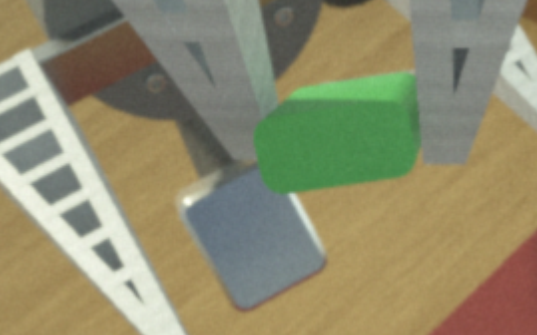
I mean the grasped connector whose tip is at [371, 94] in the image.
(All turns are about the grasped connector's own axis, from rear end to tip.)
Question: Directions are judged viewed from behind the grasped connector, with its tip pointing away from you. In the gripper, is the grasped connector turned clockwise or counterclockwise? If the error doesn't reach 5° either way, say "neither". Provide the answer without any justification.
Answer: counterclockwise
